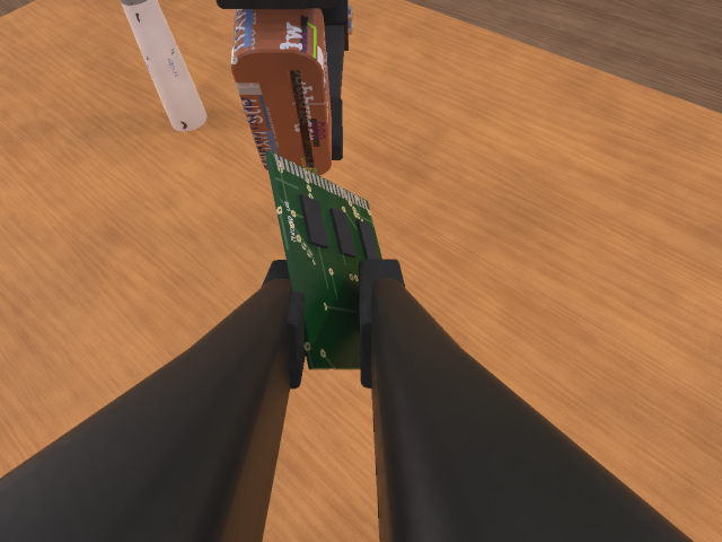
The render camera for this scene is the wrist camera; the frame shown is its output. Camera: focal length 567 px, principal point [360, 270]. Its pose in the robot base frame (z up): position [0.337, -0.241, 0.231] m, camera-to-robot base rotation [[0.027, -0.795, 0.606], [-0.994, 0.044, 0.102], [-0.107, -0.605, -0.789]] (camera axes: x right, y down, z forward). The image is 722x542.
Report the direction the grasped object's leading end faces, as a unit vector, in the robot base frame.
[0.91, 0.21, 0.36]
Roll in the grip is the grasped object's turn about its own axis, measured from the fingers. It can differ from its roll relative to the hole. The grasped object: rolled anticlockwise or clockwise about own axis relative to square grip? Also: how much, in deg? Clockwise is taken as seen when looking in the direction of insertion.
Anticlockwise, 31 degrees
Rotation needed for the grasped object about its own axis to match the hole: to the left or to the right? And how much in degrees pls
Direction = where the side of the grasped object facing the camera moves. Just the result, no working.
Right, 31 degrees
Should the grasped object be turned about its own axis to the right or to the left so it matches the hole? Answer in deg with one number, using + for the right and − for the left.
31
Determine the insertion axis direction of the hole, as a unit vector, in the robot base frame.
[0.94, 0.00, 0.34]
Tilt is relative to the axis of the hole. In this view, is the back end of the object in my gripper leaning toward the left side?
No
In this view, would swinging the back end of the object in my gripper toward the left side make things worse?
No
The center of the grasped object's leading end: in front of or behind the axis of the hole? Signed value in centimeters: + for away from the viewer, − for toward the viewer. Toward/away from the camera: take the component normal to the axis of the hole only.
0.41
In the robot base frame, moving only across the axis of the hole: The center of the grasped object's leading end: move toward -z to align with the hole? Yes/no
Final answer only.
No
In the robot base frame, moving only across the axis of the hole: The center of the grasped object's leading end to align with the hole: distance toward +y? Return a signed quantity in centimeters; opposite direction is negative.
0.45
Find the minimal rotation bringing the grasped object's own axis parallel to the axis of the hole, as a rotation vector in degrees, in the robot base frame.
[4, 1, -12]
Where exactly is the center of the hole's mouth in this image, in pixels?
[303, 127]
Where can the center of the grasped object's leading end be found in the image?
[322, 179]
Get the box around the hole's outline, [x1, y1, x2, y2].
[289, 71, 314, 168]
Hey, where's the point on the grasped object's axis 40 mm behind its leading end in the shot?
[354, 315]
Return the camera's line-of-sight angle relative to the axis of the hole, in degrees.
59 degrees
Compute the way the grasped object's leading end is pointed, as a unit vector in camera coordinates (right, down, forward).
[-0.23, -0.93, 0.29]
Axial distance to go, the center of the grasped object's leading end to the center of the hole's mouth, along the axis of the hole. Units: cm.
1.37 cm
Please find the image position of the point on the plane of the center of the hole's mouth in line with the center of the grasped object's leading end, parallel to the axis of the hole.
[322, 135]
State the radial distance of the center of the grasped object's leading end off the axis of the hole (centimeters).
0.68 cm
